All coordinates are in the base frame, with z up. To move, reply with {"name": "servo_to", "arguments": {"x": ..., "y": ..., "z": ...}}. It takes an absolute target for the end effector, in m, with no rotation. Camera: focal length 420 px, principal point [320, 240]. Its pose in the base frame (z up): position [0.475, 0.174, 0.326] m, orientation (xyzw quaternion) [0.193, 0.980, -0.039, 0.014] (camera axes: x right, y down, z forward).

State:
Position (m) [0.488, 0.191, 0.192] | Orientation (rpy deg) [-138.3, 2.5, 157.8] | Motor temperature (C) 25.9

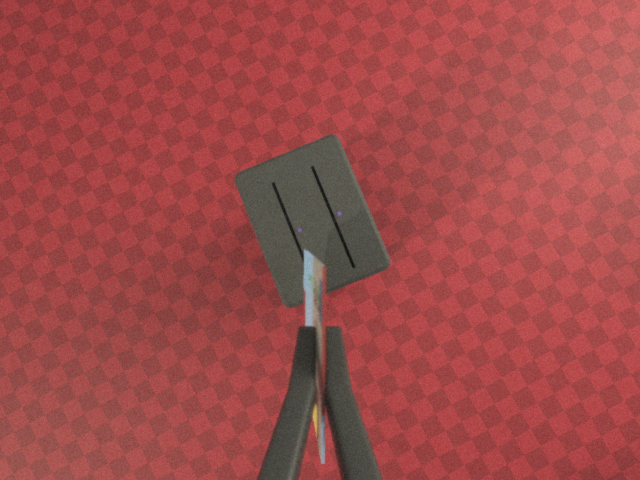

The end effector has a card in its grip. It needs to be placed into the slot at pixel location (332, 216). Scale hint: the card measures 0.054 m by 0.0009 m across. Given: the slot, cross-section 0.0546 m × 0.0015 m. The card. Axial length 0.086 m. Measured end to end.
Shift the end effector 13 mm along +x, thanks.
{"name": "servo_to", "arguments": {"x": 0.501, "y": 0.191, "z": 0.192}}
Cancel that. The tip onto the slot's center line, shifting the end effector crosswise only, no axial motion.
{"name": "servo_to", "arguments": {"x": 0.459, "y": 0.156, "z": 0.192}}
